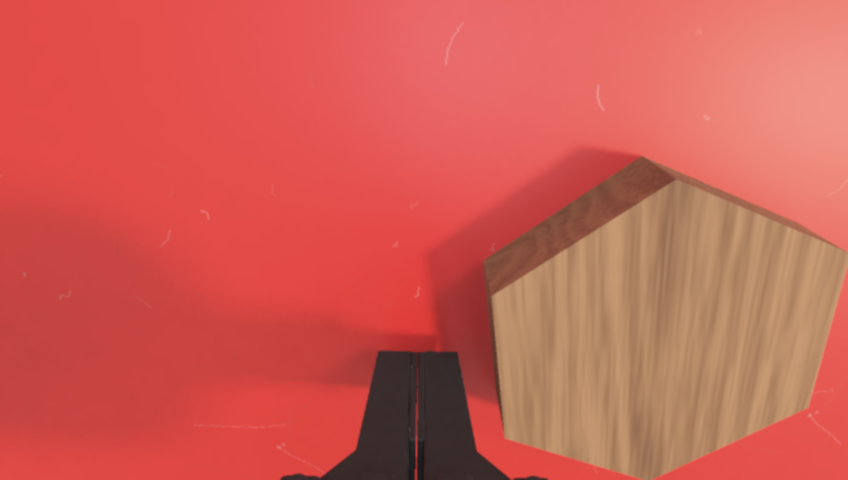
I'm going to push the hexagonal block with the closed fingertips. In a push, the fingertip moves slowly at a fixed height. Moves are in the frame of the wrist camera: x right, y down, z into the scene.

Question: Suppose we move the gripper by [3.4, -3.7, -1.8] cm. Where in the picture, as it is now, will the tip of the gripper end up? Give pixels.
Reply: [561, 241]

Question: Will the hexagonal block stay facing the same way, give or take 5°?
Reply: No
